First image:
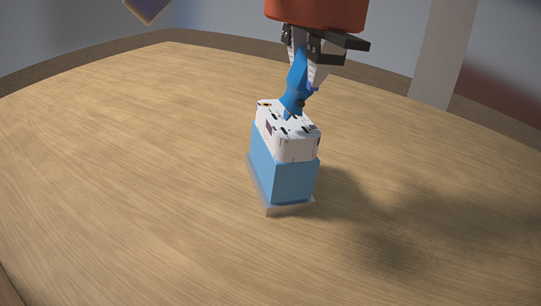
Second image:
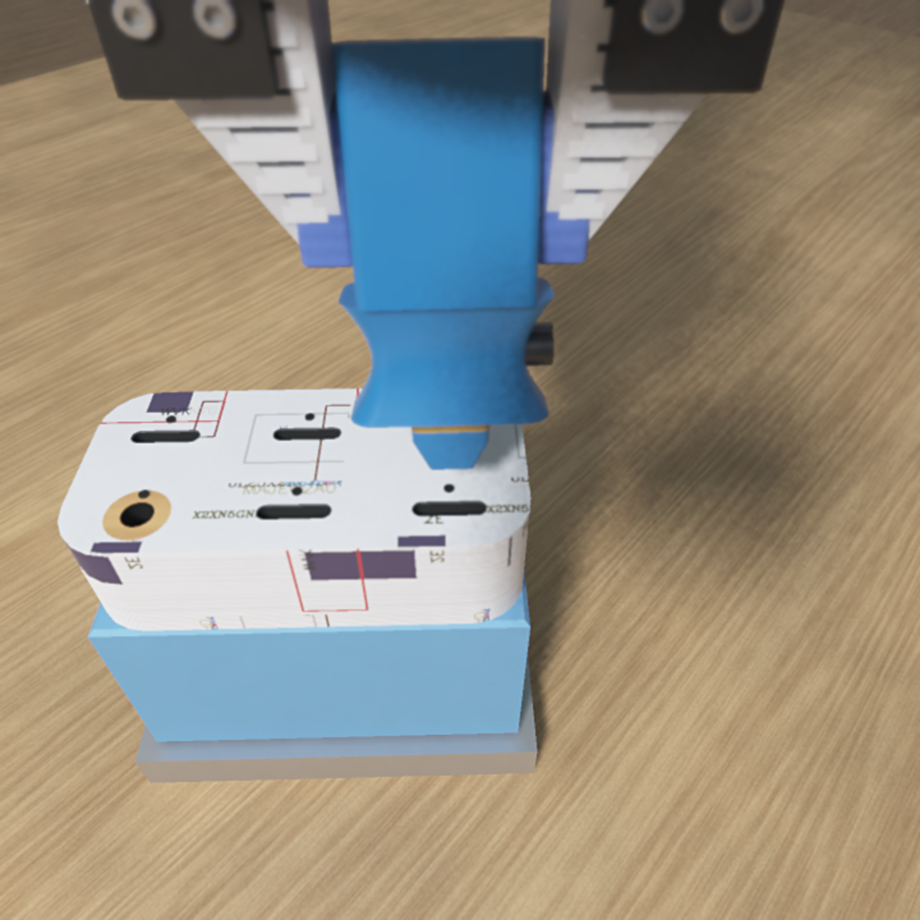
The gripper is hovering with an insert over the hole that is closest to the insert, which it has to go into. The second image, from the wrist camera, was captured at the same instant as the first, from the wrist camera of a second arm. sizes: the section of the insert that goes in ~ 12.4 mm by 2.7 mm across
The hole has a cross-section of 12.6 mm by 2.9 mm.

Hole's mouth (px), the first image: [284, 130]
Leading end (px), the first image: [285, 119]
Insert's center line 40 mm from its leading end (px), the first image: [303, 74]
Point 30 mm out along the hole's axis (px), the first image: [289, 98]
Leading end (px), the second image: [451, 467]
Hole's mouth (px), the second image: [449, 508]
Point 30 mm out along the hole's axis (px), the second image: [446, 373]
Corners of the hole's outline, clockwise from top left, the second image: [414, 502], [484, 501], [485, 514], [413, 515]
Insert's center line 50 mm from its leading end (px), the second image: [441, 136]
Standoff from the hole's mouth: 11 mm
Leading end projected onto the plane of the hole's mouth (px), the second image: [452, 512]
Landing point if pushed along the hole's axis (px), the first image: [283, 131]
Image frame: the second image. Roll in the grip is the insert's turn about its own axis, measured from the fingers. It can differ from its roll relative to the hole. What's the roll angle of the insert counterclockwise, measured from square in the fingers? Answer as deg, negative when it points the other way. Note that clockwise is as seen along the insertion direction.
0
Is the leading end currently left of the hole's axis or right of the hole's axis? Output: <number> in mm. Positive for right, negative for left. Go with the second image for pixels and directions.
1
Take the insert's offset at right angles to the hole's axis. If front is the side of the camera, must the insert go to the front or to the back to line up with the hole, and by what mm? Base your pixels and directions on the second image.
To the back, 1 mm.
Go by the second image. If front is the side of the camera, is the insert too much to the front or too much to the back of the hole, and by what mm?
Too much to the front, 1 mm.
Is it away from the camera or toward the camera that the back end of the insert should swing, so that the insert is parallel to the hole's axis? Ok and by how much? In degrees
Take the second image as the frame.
Toward, 15°
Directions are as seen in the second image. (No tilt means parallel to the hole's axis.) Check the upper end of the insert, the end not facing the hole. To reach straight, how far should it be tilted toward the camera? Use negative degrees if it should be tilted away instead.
15°
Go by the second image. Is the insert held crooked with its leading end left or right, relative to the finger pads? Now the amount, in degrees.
Right, 1°
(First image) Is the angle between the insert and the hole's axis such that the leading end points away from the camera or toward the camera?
Toward
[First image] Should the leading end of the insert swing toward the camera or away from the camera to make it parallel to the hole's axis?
Away
